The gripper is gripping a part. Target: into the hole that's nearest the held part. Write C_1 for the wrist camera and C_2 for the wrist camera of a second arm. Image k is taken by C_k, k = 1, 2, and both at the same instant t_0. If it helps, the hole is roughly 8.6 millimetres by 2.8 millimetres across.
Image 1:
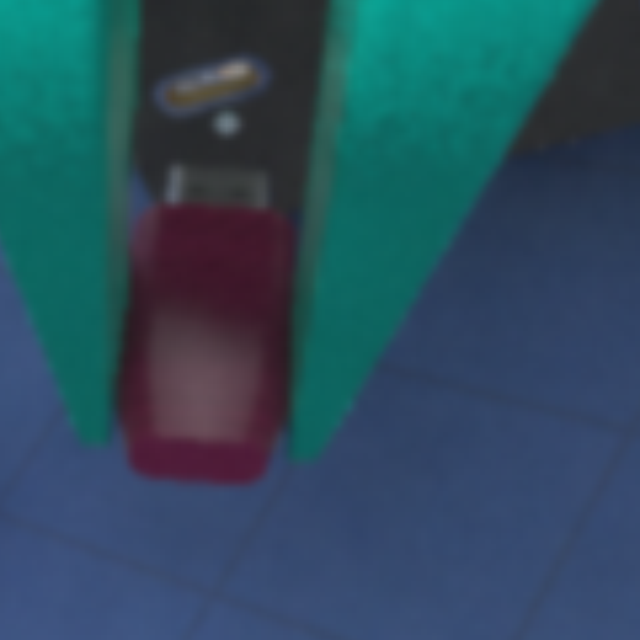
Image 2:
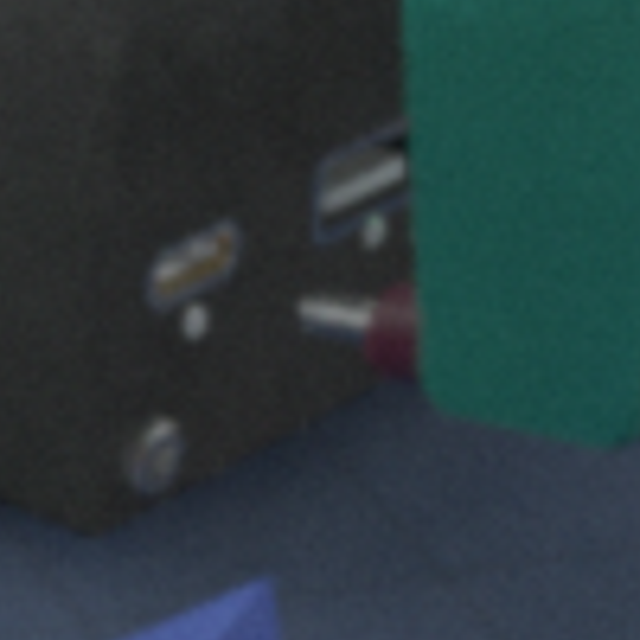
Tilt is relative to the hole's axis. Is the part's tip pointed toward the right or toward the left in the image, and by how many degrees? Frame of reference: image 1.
Toward the right, 2.8°
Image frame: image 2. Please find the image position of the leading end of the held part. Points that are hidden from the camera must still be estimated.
[332, 314]
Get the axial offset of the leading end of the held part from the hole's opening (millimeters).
11
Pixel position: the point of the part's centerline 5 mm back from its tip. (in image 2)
[394, 328]
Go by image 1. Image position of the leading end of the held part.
[219, 178]
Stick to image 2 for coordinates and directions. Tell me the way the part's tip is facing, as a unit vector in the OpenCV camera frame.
[-0.71, -0.20, 0.67]
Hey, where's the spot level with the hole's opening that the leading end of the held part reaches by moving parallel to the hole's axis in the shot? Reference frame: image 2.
[199, 268]
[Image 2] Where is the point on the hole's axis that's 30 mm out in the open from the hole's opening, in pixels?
[569, 395]
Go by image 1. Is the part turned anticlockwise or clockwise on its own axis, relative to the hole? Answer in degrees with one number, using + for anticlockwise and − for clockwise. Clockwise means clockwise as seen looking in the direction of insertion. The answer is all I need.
-22.1
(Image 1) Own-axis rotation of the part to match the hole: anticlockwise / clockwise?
anticlockwise
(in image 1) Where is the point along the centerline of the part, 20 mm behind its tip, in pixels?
[206, 342]
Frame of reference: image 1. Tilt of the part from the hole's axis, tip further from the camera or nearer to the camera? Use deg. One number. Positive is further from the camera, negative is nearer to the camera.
+6.2
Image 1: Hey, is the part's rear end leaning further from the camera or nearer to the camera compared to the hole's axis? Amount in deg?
6.2 degrees nearer
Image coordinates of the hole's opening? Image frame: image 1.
[211, 86]
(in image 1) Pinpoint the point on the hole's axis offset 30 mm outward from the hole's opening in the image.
[209, 350]
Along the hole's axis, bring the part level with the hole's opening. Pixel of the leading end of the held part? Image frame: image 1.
[220, 87]
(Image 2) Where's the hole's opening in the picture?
[193, 265]
